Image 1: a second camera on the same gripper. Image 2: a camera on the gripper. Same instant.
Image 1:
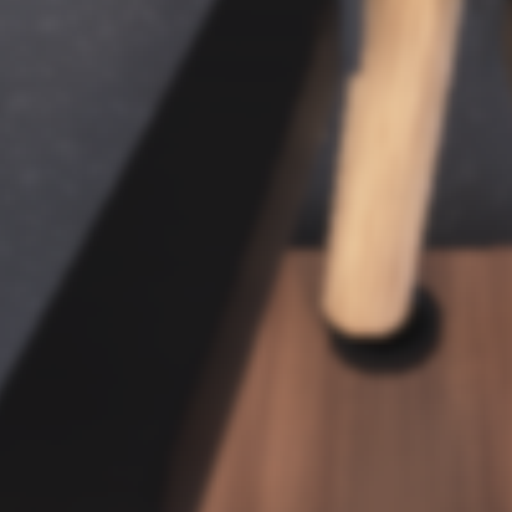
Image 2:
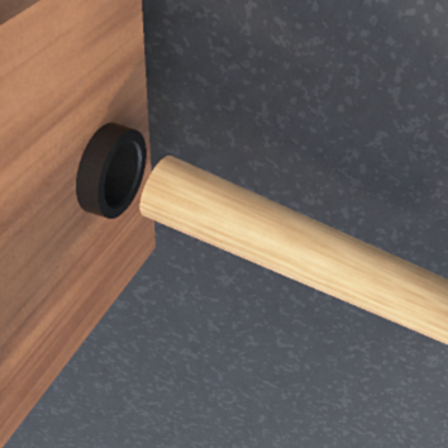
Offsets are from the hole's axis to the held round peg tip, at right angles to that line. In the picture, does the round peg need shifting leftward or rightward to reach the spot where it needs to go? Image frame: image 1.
It needs shifting rightward.
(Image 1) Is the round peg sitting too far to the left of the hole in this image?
Yes
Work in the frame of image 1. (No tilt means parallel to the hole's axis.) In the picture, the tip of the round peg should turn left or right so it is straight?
right
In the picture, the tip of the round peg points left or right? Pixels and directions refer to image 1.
left
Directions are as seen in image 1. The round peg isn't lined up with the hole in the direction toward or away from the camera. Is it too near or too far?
Too near
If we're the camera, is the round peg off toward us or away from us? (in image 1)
toward us
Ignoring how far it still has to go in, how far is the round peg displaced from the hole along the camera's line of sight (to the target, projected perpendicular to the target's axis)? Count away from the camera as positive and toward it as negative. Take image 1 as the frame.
-2.4 mm
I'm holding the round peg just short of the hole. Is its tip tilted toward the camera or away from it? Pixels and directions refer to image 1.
Away from the camera.
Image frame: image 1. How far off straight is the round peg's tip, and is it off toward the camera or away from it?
3°, away from the camera
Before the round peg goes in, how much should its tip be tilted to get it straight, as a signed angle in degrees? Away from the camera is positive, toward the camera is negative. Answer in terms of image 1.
-3°
